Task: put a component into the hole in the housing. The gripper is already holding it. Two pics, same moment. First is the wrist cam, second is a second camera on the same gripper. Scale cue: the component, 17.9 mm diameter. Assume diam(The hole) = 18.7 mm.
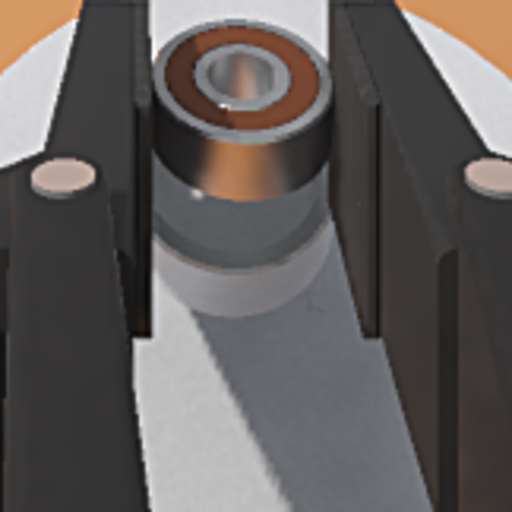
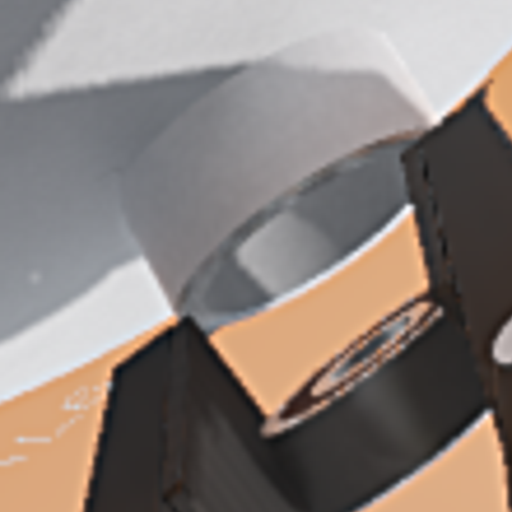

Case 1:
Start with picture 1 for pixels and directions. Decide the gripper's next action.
Swing the component's rear end 20° toward the viewer, pivoting on its leading end. Move the component 0.8 mm to the left and 2.0 mm away from the viewer. Then slide it straight in.
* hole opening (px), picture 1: [230, 159]
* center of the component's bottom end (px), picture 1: [240, 132]
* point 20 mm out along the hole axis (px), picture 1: [238, 44]
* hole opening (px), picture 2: [319, 233]
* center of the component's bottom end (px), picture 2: [370, 347]
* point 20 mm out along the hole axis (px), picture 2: [480, 507]
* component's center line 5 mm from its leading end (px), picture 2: [415, 415]
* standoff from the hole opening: 8.6 mm
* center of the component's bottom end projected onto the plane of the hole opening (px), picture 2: [304, 234]
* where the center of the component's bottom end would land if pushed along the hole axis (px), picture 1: [236, 178]
